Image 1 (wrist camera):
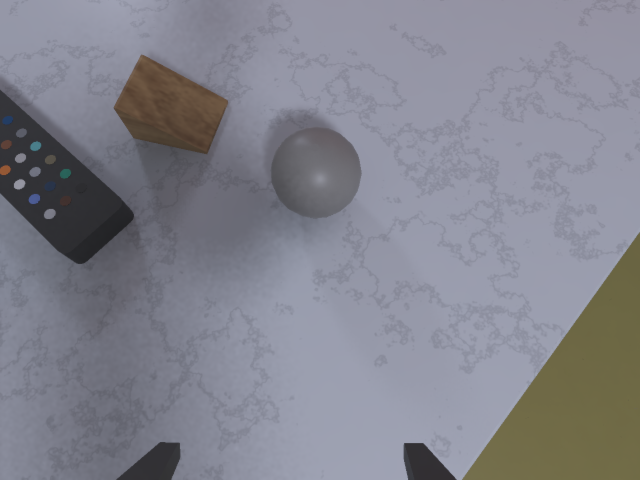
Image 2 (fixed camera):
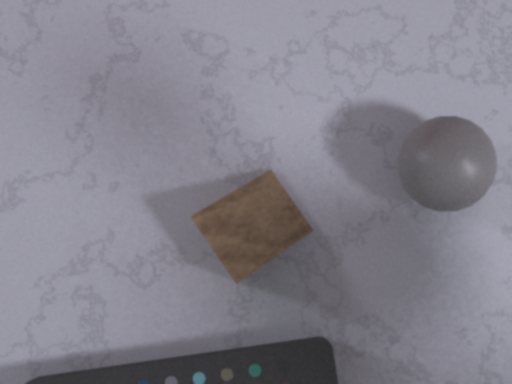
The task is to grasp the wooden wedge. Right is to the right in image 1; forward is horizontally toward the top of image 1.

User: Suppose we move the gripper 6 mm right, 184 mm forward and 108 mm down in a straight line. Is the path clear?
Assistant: Yes
